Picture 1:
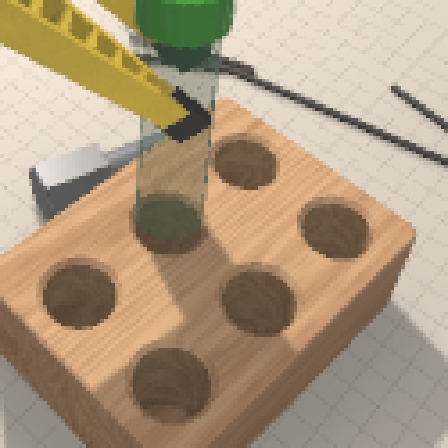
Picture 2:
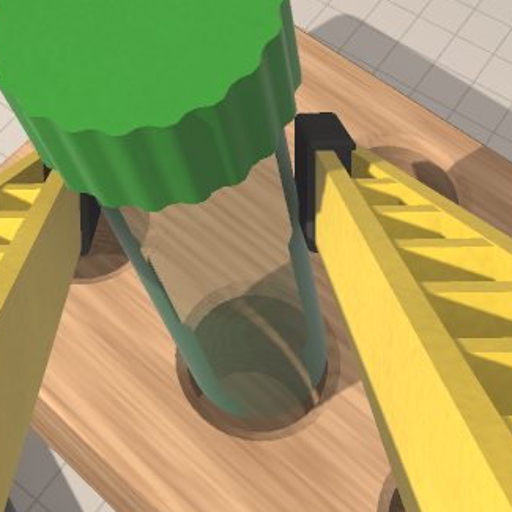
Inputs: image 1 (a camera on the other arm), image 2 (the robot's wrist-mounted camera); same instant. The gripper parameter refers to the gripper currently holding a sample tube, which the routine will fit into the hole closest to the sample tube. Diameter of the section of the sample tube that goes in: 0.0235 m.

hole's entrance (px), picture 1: x=168, y=222
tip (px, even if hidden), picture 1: x=169, y=217
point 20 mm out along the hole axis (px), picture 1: x=172, y=186
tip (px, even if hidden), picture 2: x=258, y=350
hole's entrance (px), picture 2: x=257, y=356
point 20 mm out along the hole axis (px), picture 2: x=262, y=310
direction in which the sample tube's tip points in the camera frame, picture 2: [0.20, 0.57, 0.80]
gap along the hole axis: 2.8 mm
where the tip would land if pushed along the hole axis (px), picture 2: x=257, y=356
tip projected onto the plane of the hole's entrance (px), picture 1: x=169, y=222

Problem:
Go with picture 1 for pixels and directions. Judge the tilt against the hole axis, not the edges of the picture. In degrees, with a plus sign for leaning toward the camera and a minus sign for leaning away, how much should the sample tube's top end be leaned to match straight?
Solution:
+10°

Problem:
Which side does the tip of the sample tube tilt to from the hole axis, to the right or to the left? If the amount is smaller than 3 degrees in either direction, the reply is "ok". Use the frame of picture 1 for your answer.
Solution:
ok

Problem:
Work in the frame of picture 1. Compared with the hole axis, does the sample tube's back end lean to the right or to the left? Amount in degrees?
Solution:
1 degree left

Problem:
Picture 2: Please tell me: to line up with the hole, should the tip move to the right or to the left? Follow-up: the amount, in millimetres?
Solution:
0.0 mm
